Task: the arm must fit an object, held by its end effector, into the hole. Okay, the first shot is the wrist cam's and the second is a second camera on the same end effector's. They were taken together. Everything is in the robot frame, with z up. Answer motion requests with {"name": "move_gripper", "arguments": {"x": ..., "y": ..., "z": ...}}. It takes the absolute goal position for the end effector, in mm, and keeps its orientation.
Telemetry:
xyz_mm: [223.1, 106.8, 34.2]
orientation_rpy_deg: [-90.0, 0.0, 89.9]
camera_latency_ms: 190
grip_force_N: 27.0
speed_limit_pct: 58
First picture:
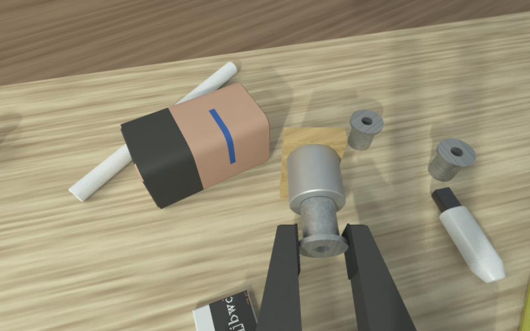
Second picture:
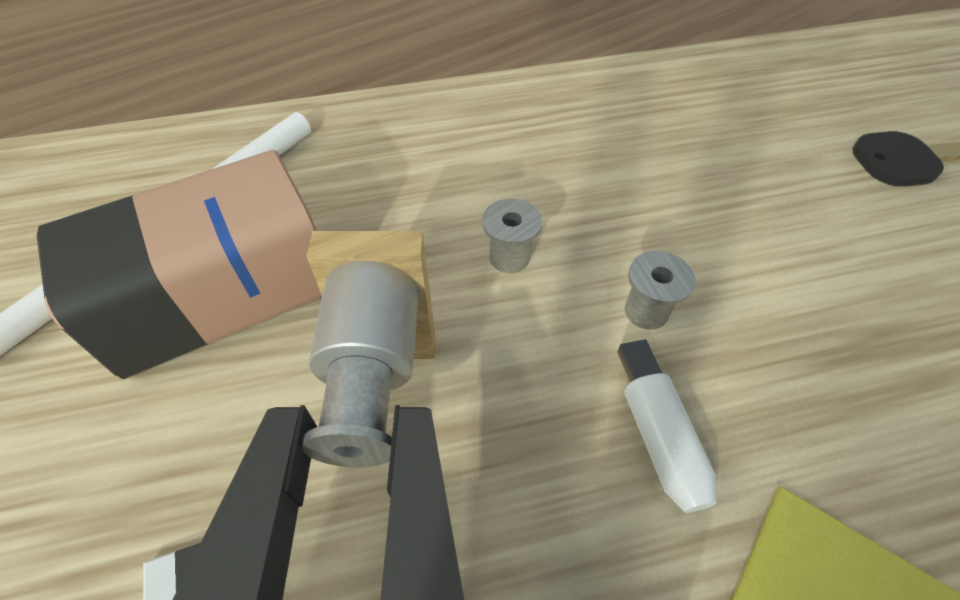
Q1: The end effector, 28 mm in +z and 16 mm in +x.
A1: {"name": "move_gripper", "arguments": {"x": 239.1, "y": 106.8, "z": 62.2}}
